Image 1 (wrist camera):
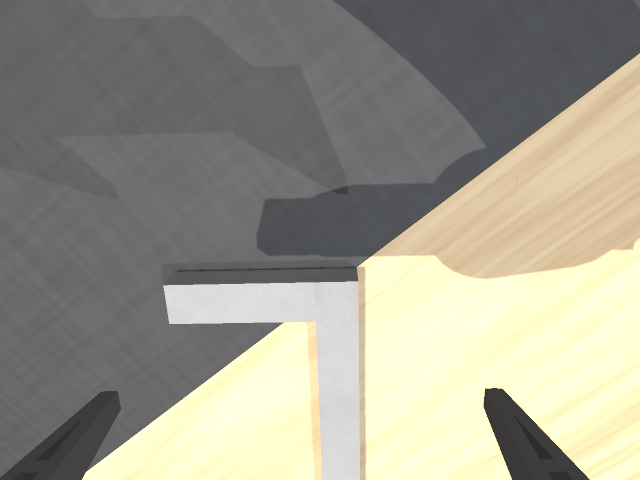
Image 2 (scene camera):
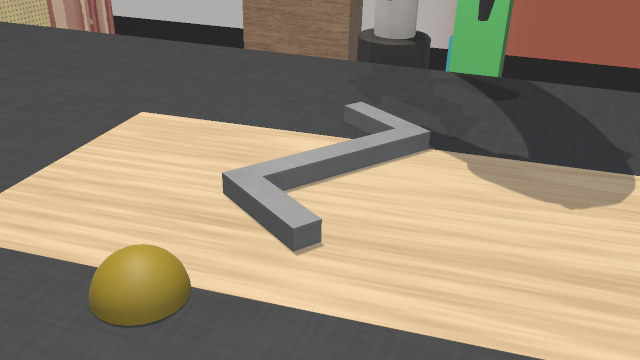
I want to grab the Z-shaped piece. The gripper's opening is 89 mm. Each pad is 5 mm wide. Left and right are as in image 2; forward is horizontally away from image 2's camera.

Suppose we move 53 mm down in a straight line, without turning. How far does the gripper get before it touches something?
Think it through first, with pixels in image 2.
Path of the gripper's tip: (432, 9) to (425, 80)
Height above the table: 101 mm to 48 mm
Nothing is in the way.
Answer: All the way
